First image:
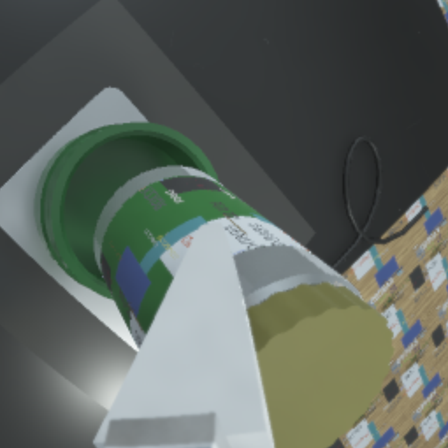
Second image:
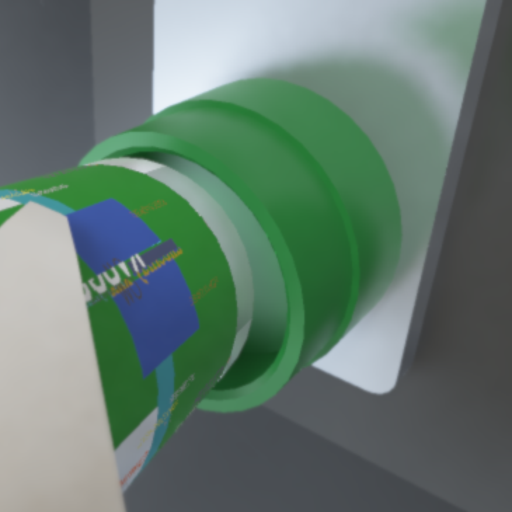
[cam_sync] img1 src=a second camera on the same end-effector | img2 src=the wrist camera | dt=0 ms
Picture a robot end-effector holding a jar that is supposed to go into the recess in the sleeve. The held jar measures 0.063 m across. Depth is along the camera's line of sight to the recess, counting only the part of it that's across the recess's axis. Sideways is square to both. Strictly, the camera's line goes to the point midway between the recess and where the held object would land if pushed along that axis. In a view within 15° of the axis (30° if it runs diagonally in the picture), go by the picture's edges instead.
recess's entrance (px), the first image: [142, 213]
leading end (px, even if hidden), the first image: [165, 235]
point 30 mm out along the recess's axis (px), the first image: [166, 218]
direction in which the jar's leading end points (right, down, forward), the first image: [-0.42, -0.27, 0.87]
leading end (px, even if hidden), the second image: [135, 282]
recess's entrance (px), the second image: [169, 279]
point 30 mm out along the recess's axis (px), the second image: [93, 328]
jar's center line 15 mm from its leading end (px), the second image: [107, 299]
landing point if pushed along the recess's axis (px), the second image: [178, 255]
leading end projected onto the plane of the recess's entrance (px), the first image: [151, 231]
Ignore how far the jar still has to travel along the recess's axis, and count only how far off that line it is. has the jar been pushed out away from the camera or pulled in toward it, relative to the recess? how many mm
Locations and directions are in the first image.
pushed out away from the camera, 6.1 mm
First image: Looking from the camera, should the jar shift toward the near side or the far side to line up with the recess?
Near side
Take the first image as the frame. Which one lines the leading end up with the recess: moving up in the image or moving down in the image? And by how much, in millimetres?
6.9 mm up
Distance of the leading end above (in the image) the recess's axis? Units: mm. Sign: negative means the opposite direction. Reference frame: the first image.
-6.9
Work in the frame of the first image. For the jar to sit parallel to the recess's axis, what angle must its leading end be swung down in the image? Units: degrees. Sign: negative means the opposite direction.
19
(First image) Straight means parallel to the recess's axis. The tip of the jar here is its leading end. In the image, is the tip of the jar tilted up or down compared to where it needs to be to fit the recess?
up
